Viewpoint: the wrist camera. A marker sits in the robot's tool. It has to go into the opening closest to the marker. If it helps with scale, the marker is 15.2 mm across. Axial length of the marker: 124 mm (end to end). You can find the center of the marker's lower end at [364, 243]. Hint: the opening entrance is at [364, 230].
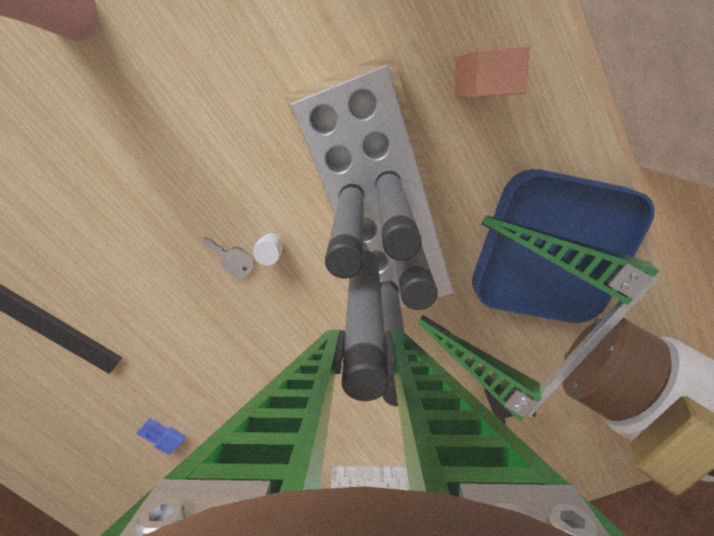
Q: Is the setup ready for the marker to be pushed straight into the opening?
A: Yes. It's lined up and straight, so guide it straight in.
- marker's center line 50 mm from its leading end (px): [364, 280]
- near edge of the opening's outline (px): [364, 218]
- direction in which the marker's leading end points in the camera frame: [0.01, -0.42, 0.91]
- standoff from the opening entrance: 22.7 mm
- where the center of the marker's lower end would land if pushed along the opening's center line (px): [364, 230]
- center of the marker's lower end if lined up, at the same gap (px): [364, 242]
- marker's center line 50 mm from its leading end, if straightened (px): [363, 280]
